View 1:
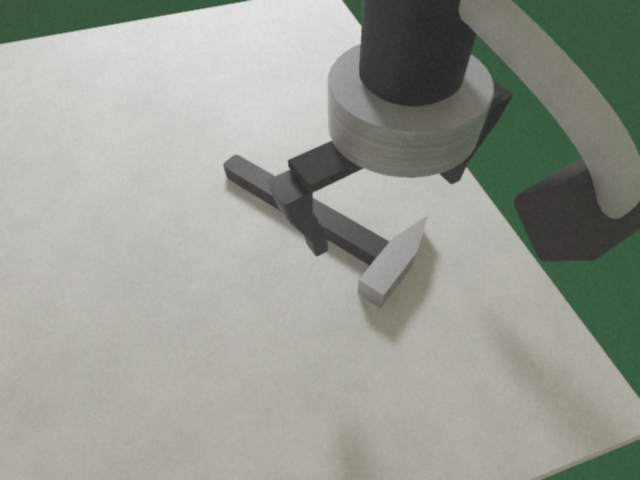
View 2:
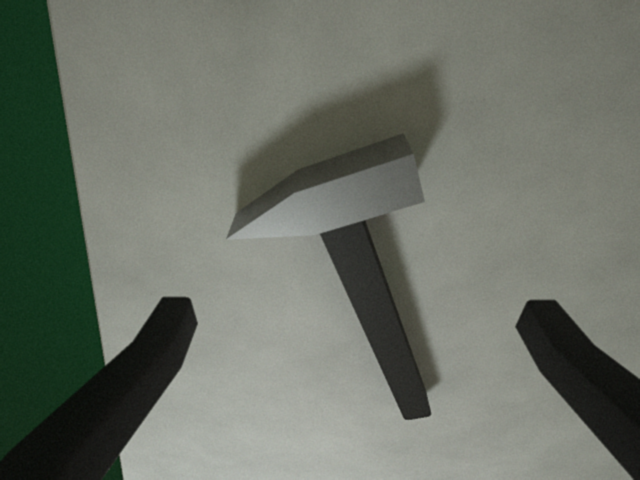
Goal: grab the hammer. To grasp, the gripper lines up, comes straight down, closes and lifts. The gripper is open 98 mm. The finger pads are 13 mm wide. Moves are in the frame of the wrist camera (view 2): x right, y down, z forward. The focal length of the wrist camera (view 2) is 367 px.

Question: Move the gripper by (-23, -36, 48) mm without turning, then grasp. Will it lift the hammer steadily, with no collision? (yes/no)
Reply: yes
